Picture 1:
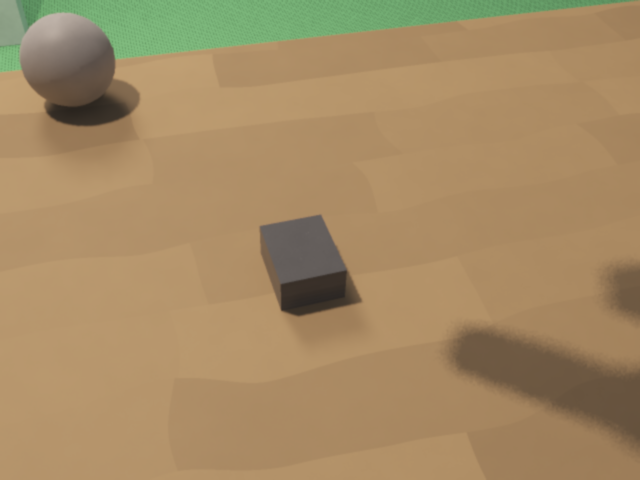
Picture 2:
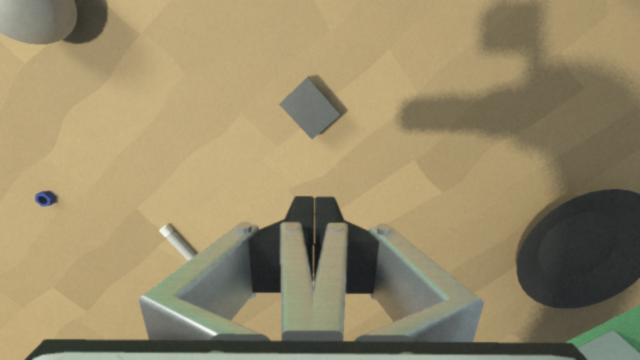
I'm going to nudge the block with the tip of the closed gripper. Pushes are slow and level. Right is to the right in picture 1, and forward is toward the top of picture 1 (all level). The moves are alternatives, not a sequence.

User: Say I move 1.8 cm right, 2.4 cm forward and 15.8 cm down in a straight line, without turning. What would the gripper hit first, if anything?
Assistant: Nothing

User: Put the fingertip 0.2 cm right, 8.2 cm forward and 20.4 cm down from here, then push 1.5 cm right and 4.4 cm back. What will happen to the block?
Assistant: It slides, and turns clockwise by about 35° (seen from above).

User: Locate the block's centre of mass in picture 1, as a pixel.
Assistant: (301, 261)

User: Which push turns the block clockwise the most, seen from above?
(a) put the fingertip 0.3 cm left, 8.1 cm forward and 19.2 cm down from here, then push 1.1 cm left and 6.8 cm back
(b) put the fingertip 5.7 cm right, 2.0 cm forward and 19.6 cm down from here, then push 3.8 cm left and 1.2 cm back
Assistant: (b)

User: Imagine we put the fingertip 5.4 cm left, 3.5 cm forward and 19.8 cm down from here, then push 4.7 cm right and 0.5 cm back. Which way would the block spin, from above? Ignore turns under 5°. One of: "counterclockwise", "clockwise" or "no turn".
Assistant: clockwise

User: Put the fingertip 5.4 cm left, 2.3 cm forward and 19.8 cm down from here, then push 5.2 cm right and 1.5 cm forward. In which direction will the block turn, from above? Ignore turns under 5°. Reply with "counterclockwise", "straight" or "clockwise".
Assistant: clockwise

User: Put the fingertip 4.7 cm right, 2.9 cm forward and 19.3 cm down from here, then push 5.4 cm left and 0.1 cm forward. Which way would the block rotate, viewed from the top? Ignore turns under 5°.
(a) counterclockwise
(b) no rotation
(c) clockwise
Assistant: a

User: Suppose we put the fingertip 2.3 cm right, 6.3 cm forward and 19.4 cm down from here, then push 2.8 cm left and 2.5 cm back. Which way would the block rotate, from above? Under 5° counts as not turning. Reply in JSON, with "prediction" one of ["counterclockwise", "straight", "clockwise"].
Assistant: {"prediction": "counterclockwise"}

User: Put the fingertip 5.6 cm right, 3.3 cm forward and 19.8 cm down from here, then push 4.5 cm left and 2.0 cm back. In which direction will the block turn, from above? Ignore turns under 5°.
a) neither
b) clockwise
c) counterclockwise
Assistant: b

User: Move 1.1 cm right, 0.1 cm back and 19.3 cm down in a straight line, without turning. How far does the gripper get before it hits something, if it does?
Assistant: About 18.6 cm
